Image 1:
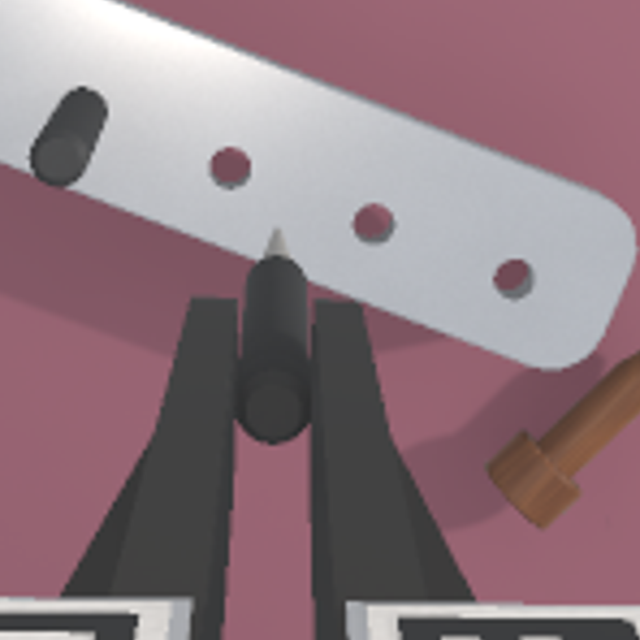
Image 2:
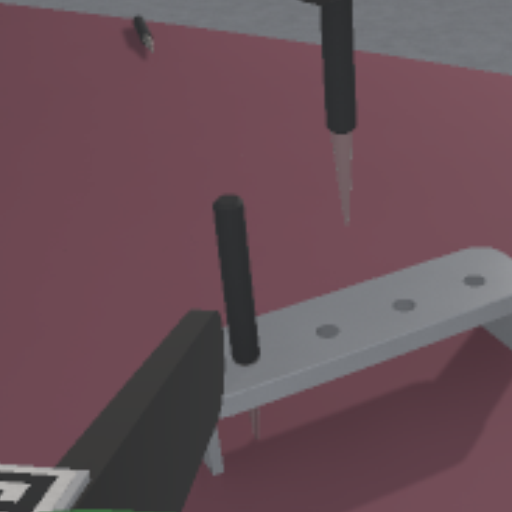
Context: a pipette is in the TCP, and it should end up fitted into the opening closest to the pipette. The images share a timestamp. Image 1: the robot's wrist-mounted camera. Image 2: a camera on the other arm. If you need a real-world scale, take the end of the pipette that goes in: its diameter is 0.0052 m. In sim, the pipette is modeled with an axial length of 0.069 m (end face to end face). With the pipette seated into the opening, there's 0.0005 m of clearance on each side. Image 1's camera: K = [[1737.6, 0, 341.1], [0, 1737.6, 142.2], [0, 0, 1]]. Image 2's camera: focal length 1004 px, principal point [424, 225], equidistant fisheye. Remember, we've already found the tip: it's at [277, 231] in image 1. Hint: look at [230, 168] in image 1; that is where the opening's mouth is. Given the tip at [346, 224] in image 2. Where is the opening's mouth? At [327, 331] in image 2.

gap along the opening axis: 29.2 mm

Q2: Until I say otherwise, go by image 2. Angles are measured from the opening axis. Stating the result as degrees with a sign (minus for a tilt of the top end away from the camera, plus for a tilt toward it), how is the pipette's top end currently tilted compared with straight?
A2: +3°

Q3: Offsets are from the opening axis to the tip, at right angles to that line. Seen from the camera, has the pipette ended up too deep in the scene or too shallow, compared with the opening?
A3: Too deep

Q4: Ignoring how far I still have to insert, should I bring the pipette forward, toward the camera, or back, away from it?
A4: I should bring it forward.

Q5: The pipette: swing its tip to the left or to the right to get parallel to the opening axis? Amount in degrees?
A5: 0°
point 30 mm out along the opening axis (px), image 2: [320, 226]
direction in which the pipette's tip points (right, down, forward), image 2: [0.01, 0.85, 0.52]
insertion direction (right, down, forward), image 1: [-0.08, -0.15, 0.99]
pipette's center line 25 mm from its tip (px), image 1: [276, 282]

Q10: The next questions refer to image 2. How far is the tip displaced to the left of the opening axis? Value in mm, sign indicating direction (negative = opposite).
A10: -6.2
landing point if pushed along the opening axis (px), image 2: [351, 325]
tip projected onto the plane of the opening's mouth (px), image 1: [269, 190]
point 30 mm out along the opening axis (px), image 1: [233, 207]
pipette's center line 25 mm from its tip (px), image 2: [341, 130]
